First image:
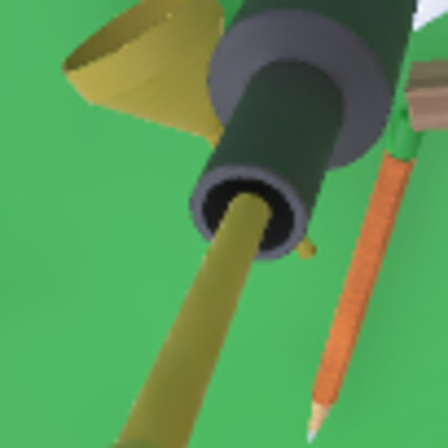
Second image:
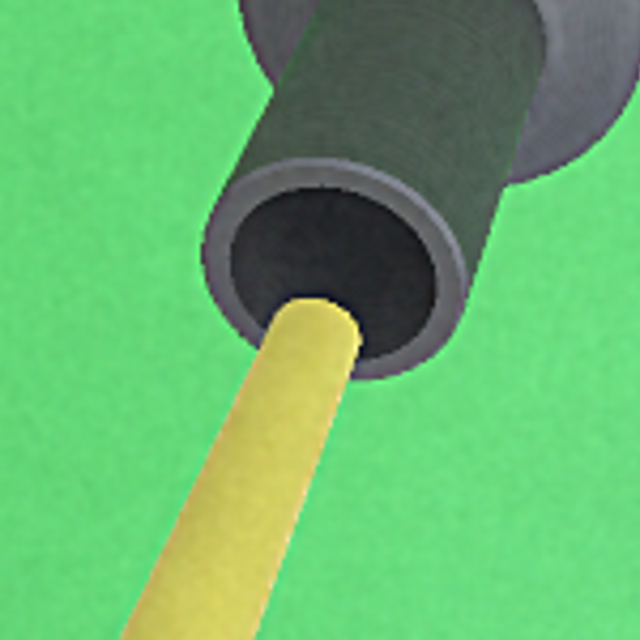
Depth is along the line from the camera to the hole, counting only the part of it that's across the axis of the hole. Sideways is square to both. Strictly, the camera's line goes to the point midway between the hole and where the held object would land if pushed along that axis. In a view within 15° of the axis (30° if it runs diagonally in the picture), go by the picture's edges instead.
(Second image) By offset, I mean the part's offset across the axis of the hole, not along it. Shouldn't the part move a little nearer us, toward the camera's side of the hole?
Yes
